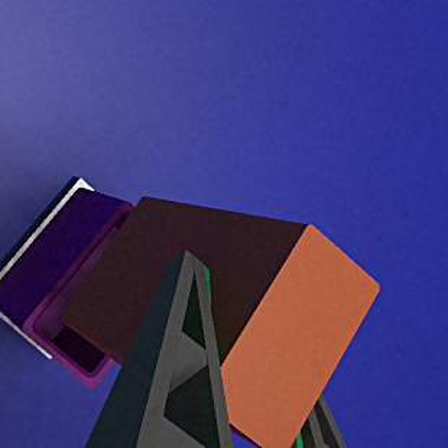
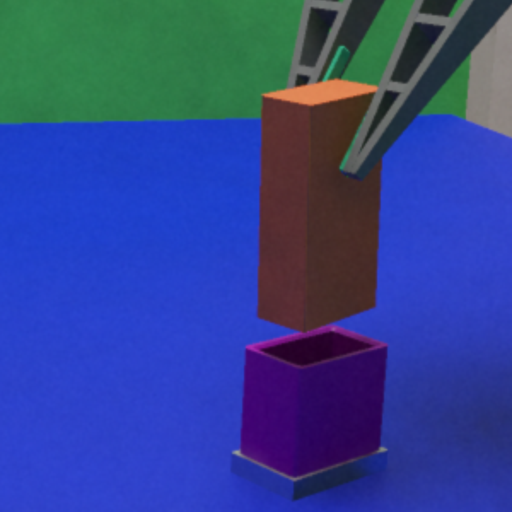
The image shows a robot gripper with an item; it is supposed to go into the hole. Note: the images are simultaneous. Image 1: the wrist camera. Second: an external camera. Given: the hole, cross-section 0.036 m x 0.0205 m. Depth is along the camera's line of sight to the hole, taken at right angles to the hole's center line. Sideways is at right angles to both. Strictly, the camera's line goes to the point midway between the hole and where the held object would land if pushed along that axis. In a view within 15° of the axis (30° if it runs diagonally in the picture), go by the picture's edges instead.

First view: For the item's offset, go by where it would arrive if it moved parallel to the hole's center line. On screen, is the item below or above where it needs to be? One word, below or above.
above
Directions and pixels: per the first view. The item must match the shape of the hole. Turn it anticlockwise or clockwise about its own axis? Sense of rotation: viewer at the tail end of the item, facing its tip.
clockwise
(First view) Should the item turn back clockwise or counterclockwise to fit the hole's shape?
clockwise
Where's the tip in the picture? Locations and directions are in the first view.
(131, 278)
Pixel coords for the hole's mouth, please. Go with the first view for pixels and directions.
(109, 293)
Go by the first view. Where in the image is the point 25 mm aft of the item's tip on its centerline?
(178, 295)
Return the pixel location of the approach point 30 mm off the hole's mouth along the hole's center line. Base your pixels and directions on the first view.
(156, 321)
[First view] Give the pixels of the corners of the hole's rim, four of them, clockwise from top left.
(126, 213), (180, 262), (91, 376), (33, 326)
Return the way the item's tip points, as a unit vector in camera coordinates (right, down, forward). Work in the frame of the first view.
[-0.44, 0.06, 0.89]
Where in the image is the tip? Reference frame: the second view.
(317, 312)
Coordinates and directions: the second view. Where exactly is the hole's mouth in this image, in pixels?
(317, 345)
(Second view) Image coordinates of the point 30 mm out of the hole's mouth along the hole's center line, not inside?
(323, 255)
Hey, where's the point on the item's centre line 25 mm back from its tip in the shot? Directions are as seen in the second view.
(319, 236)
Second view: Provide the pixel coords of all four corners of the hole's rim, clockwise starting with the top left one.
(254, 347), (332, 327), (378, 344), (300, 365)
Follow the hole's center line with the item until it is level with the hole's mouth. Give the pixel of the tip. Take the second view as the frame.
(314, 351)
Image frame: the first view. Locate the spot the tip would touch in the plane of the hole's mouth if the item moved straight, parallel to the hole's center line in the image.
(112, 268)
